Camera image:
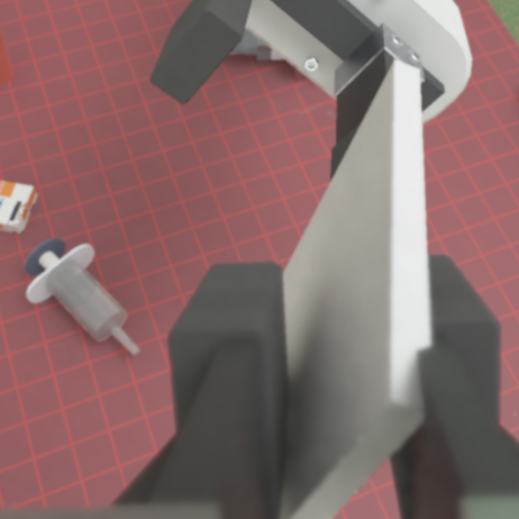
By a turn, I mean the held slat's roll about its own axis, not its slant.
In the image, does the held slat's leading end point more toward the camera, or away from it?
Away

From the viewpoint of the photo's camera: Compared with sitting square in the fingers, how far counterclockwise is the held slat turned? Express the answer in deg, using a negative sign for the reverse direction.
-23

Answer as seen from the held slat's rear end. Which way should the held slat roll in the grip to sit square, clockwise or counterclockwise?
Counterclockwise

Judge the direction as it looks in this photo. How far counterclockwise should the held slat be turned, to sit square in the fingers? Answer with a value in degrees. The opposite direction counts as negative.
23
